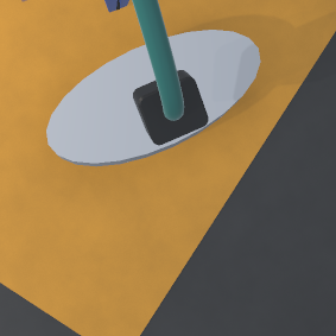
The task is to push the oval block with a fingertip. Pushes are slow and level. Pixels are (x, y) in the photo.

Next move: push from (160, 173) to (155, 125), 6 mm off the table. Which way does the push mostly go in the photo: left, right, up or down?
up

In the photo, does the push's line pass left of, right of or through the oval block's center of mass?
Through it

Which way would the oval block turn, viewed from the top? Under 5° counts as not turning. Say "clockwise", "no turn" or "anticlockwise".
no turn
